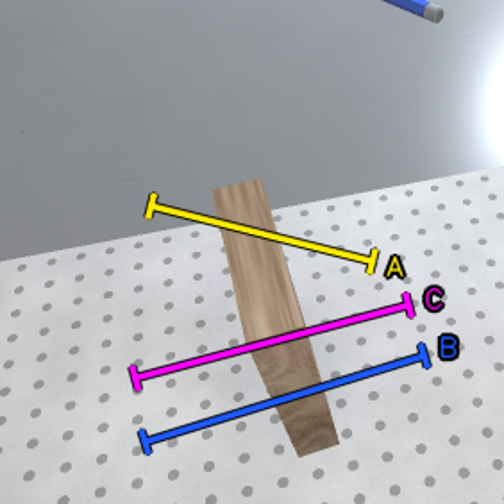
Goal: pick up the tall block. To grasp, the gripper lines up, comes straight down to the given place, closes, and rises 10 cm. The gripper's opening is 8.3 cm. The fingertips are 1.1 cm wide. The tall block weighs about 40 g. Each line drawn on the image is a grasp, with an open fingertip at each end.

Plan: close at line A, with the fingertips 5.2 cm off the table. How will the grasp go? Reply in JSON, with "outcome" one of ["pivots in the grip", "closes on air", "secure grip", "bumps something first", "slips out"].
{"outcome": "slips out"}
